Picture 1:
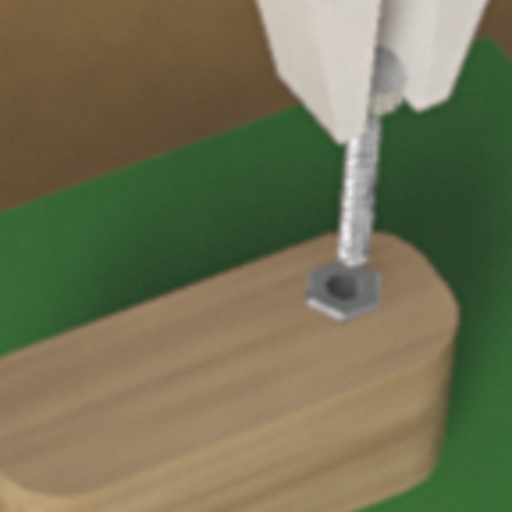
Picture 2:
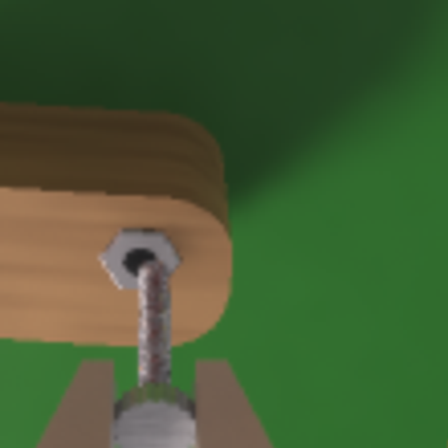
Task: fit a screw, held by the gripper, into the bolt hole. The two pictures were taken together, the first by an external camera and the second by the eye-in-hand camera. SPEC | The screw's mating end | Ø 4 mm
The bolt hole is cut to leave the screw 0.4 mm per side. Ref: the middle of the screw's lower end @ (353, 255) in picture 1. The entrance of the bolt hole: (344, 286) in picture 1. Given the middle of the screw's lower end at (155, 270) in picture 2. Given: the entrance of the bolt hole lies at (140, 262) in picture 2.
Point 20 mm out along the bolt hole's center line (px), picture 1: (352, 179)
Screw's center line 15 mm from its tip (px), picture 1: (359, 175)
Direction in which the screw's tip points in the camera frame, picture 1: [-0.01, 0.62, 0.78]
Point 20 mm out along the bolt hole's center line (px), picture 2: (139, 349)
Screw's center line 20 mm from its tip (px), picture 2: (155, 361)
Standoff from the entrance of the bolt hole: 4 mm
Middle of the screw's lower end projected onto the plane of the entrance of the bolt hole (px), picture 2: (155, 255)
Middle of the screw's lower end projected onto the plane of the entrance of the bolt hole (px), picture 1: (351, 275)
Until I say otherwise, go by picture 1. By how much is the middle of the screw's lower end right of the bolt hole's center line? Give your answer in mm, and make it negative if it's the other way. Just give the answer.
1
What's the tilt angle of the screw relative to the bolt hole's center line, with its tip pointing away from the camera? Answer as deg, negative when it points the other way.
0
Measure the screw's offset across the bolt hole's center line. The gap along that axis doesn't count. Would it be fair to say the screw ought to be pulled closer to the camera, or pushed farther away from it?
pulled
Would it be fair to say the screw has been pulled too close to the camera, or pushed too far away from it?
pushed
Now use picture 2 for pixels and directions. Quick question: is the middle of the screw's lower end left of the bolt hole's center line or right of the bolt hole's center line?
Right
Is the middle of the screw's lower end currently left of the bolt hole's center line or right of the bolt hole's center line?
Right
